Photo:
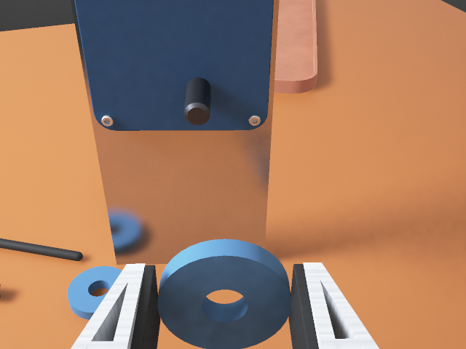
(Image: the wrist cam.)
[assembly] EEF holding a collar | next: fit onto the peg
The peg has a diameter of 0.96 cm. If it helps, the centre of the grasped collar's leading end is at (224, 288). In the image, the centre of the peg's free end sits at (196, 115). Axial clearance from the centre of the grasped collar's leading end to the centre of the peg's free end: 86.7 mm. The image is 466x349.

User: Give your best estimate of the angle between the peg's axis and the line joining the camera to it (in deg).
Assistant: 30

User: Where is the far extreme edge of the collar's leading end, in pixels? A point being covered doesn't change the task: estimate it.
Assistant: (221, 331)

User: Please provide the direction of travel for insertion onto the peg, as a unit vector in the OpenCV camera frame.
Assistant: [-0.02, -0.59, 0.80]

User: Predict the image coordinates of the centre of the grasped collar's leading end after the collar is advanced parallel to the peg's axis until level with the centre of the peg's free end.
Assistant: (222, 104)

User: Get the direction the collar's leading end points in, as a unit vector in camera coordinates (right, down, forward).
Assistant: [-0.02, -0.54, 0.84]

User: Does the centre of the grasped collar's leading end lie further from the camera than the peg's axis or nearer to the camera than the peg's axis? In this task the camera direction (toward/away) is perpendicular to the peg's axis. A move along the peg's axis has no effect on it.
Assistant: Nearer

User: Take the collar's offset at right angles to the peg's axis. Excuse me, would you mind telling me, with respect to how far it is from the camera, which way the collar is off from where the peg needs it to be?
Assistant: Too near the camera

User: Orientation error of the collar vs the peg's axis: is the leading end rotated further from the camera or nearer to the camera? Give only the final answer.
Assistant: Further

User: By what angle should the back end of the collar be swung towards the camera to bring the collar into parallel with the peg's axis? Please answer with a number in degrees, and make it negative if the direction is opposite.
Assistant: -4

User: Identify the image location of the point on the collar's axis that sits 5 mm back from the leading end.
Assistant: (224, 304)

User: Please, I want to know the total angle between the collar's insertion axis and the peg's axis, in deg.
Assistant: 4
